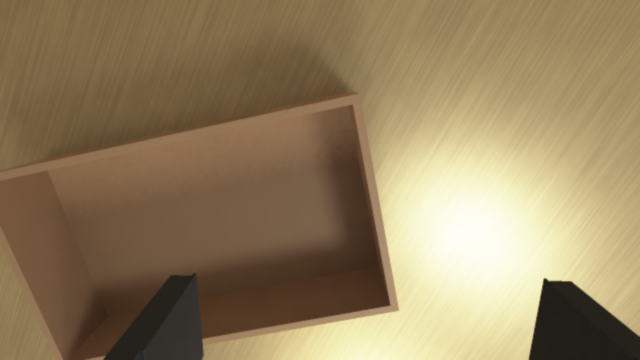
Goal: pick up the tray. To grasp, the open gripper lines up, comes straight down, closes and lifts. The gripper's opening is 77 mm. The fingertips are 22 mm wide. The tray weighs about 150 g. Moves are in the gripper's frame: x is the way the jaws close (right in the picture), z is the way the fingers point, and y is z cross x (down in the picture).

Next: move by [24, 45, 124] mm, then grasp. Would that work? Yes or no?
Yes
